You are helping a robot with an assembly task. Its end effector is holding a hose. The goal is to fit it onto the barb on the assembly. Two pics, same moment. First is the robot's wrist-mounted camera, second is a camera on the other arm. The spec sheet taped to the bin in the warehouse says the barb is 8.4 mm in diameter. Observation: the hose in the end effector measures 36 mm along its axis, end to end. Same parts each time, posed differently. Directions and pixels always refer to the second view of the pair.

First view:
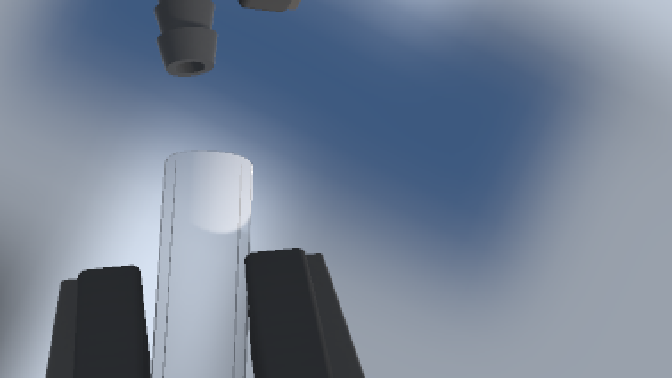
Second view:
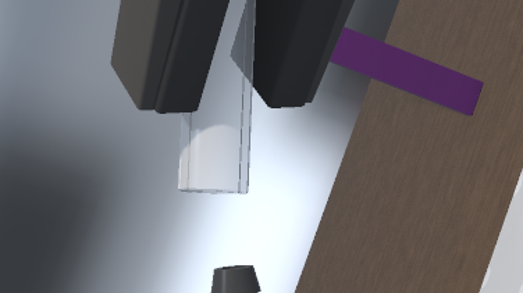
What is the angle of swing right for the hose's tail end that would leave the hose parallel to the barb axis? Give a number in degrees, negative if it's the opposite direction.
-7.3

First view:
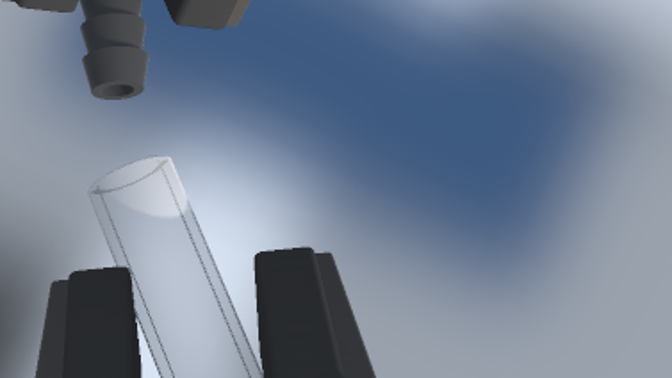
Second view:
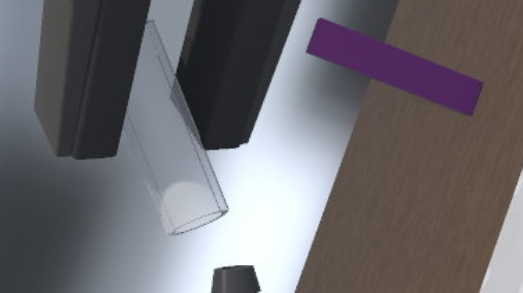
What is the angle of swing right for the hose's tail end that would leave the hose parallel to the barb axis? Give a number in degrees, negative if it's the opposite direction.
+16.7

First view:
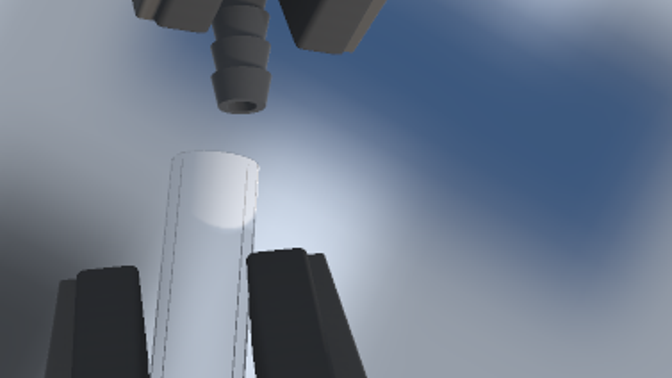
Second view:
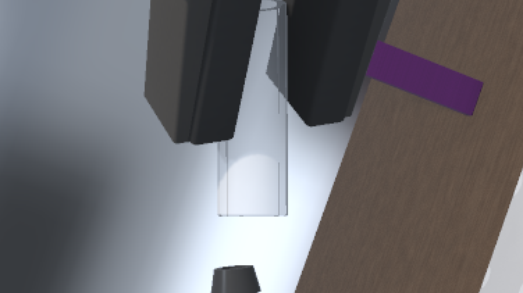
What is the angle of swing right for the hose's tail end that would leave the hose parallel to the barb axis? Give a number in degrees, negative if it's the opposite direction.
-4.8

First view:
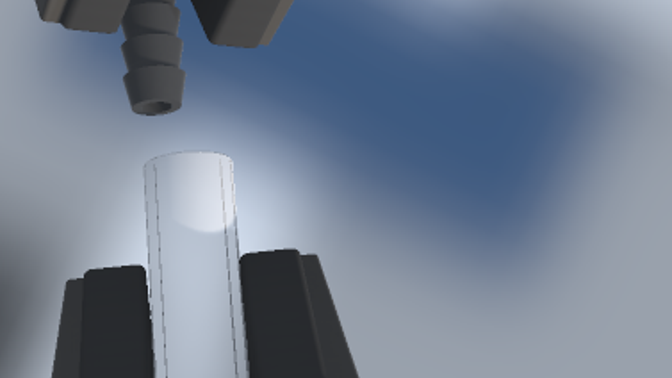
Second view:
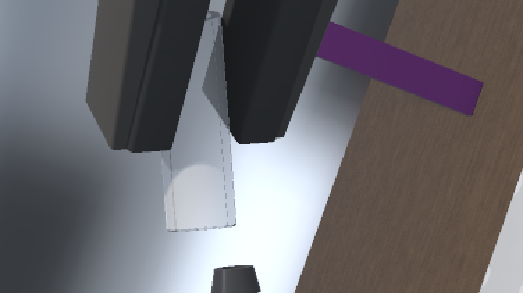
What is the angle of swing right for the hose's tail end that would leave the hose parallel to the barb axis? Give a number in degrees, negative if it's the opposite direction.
-0.6
